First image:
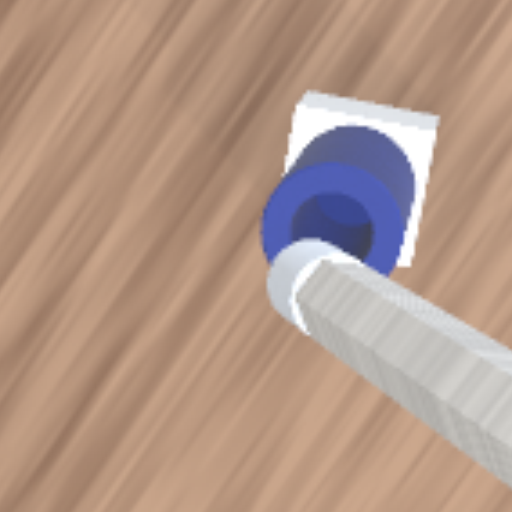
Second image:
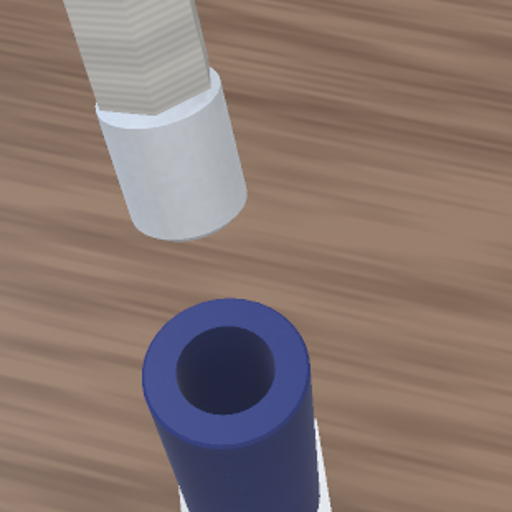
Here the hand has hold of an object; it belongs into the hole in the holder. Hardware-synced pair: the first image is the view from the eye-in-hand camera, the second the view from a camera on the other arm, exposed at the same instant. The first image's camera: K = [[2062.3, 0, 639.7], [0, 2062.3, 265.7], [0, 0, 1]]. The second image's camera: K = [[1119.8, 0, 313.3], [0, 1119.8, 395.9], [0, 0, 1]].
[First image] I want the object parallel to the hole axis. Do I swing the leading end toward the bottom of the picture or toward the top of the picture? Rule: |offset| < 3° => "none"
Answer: none
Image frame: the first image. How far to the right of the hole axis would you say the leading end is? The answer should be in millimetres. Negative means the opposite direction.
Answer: -0.4
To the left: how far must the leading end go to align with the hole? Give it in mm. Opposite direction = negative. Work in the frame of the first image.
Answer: -0.4
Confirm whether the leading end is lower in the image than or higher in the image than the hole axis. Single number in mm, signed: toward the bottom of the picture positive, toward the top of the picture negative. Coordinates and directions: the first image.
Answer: 0.1
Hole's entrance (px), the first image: x=331, y=233
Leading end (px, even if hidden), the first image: x=307, y=280
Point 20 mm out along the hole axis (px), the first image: x=319, y=260
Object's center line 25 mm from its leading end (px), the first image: x=365, y=319
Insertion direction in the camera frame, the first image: [-0.06, -0.19, 0.98]
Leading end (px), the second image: x=191, y=212
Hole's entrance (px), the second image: x=225, y=369
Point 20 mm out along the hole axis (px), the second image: x=205, y=281
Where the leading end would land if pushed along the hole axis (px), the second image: x=227, y=372
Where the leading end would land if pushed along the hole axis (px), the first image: x=329, y=234
